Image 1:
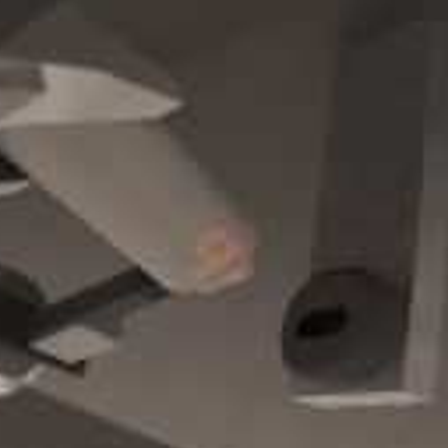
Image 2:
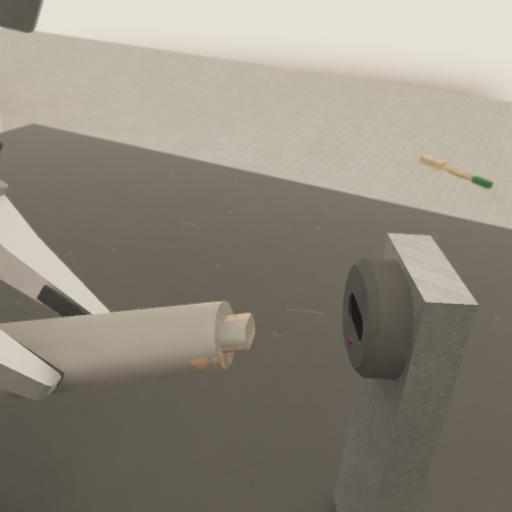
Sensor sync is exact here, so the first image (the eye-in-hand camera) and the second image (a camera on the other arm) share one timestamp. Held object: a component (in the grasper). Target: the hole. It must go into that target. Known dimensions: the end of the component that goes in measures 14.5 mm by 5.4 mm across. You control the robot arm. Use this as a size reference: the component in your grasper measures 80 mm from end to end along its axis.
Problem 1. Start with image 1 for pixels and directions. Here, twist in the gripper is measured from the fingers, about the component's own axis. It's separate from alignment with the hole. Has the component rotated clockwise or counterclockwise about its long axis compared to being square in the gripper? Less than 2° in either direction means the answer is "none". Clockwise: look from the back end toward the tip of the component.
none
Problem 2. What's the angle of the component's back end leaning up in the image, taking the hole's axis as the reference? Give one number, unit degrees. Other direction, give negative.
18
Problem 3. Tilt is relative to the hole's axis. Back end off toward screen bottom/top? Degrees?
Toward screen top, 18°
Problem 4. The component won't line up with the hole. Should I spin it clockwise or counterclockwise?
Spin it 14° clockwise.
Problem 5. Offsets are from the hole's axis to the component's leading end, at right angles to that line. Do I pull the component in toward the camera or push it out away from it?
Pull it in toward the camera, 4.2 mm.
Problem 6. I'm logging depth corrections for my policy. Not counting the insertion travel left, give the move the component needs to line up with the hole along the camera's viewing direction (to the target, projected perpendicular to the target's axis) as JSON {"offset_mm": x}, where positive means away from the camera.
{"offset_mm": -4.2}
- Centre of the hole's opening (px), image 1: [320, 321]
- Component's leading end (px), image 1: [227, 276]
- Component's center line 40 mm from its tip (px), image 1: [91, 146]
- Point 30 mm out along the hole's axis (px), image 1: [211, 278]
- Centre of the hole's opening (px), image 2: [355, 317]
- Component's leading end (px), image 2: [250, 330]
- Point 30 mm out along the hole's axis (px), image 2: [223, 310]
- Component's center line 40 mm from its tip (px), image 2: [84, 351]
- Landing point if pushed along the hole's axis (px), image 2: [355, 336]
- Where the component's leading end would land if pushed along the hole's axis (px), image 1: [310, 310]
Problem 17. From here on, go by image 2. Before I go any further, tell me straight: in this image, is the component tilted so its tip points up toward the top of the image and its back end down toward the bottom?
Yes
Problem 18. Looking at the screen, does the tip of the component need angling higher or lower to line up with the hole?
Lower
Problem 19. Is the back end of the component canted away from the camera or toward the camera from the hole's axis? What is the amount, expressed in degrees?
Away, 15°
